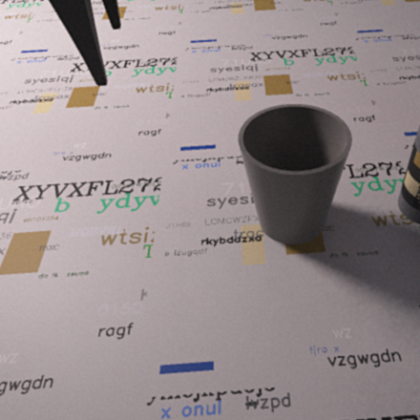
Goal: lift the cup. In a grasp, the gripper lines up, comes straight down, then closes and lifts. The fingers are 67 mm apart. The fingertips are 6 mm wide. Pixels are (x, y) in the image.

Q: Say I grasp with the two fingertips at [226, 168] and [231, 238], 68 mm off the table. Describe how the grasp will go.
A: The fingers miss it, and close on air.
